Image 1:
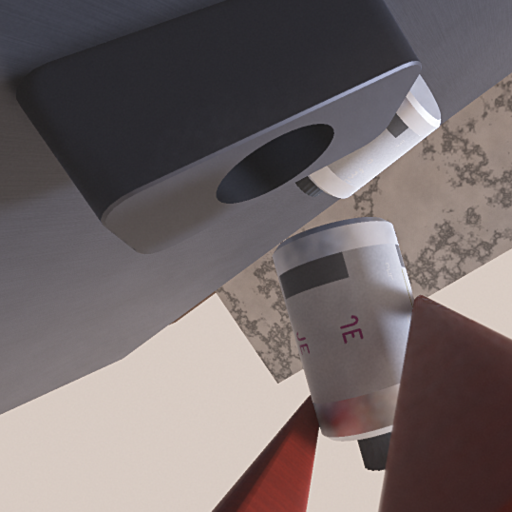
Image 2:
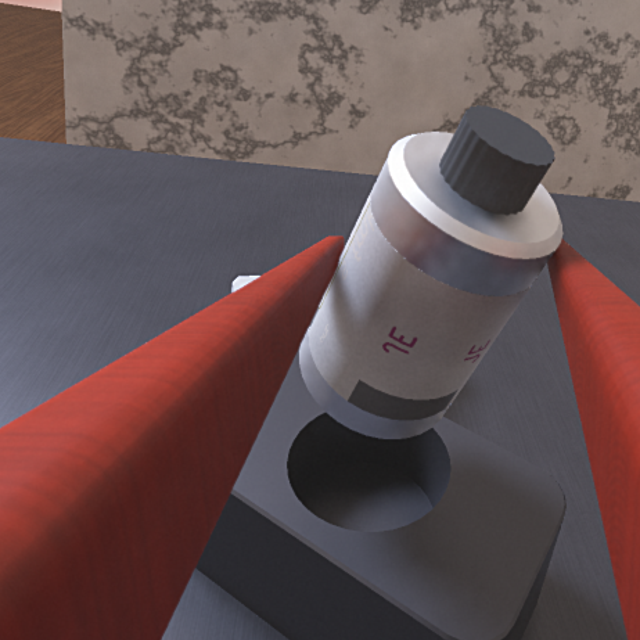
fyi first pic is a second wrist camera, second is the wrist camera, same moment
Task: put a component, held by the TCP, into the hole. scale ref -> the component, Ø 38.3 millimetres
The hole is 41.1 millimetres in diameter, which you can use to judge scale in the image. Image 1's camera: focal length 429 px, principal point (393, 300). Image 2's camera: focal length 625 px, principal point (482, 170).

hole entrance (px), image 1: (277, 166)
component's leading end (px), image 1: (332, 236)
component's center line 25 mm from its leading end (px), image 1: (353, 313)
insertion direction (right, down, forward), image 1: [-0.54, -0.84, -0.09]
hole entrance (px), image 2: (371, 459)
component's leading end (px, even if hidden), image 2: (375, 371)
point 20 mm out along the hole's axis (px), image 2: (381, 396)
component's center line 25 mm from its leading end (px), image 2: (416, 299)
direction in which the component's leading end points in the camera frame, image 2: [-0.44, 0.78, 0.45]
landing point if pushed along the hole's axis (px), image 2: (362, 457)
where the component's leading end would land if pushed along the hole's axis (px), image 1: (284, 161)
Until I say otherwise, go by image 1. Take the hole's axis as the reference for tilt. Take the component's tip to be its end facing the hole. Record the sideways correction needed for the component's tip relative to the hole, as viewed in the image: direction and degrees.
Left, 17°
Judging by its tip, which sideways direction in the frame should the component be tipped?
Left
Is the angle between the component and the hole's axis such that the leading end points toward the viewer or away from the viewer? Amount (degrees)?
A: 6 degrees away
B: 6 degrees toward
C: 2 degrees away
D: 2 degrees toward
A
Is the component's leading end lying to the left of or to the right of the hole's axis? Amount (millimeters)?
2.5 mm right
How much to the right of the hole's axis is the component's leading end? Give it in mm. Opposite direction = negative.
2.5
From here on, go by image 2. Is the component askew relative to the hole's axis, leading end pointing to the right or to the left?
left
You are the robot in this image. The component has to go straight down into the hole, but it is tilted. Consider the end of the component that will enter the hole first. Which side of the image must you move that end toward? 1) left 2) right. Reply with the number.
2
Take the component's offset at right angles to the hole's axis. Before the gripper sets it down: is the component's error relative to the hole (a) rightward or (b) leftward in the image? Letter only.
b
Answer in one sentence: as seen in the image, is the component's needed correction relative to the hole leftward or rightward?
Its needed correction is rightward.
